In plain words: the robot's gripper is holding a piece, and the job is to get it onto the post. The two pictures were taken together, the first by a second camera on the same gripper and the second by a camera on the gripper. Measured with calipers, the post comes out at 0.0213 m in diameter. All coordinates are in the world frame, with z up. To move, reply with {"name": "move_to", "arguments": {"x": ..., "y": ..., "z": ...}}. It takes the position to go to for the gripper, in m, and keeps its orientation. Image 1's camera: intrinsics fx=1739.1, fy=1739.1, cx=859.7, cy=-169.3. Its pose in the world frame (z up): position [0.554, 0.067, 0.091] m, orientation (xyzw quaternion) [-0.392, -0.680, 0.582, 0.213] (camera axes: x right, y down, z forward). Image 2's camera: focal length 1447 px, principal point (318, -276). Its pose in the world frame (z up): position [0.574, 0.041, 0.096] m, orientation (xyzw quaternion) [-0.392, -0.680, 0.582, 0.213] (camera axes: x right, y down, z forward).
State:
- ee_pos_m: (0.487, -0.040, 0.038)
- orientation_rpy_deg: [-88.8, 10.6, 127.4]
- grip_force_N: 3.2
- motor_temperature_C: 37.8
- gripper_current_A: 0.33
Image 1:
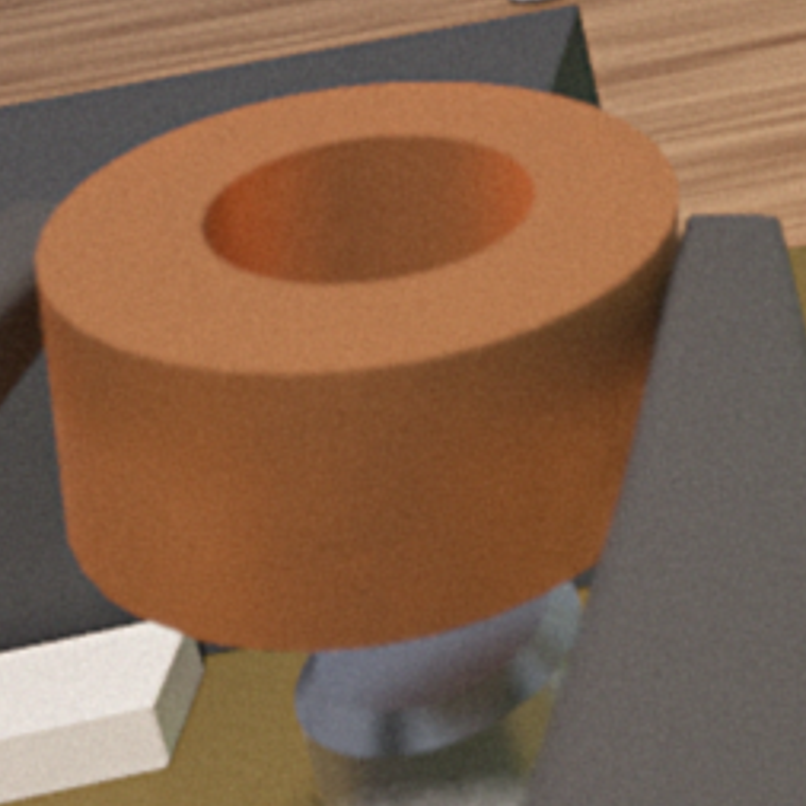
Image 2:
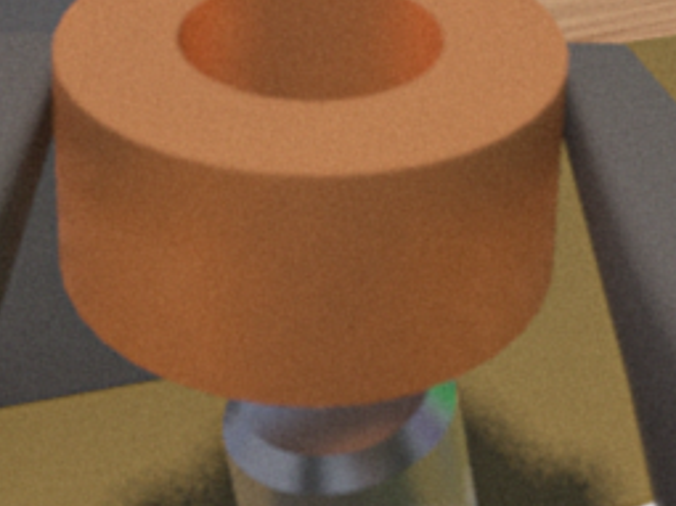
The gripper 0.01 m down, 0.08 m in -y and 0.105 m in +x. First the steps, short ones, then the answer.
Now at (0.487, -0.040, 0.038)
Move by (0.105, -0.080, -0.010)
x: 0.487 + 0.105 = 0.592
y: -0.040 - 0.080 = -0.120
z: 0.038 - 0.010 = 0.028
So: {"name": "move_to", "arguments": {"x": 0.592, "y": -0.120, "z": 0.028}}

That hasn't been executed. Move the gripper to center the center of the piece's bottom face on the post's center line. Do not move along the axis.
{"name": "move_to", "arguments": {"x": 0.487, "y": -0.040, "z": 0.038}}
